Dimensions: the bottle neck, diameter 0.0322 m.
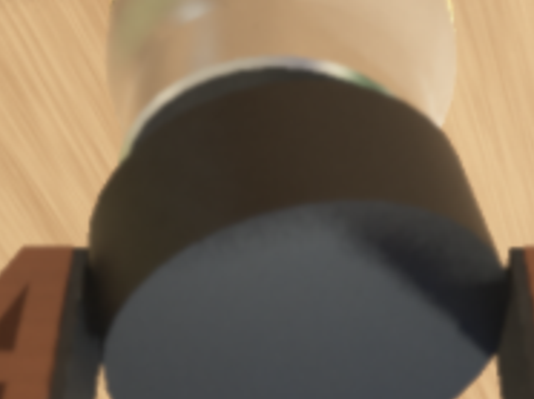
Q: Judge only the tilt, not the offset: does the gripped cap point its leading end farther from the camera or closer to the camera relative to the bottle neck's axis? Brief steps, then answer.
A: Leading end at x=279, y=231
10 mm back along its center line: x=300, y=309
If it were straight, that would be at x=278, y=307
The difference has a component of 3.2 px farther from the camera
At about 7.48 px/mm, that's 3.2 / 7.48 = 0.4 mm
Its tail end leans asin(0.4 / 10) = 2° that way, so its leading end points closer to the camera
Final answer: Closer
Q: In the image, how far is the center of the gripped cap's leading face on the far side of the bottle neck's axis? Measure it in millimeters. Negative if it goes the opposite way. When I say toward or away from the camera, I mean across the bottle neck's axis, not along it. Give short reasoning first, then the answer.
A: Leading end at x=279, y=231, bottle neck at x=278, y=196
Gap along the axis ≈ 4.9 mm
Pushed straight on, it lands at x=280, y=197
Its miss has a component of 1.0 px farther from the camera
Scale that way ≈ 7.61 px/mm
Offset = 1.0 / 7.61 = 0.1 mm
Final answer: 0.1
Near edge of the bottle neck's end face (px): x=280, y=66
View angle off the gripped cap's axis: 47°
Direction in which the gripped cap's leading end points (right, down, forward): [-0.19, -0.78, 0.60]
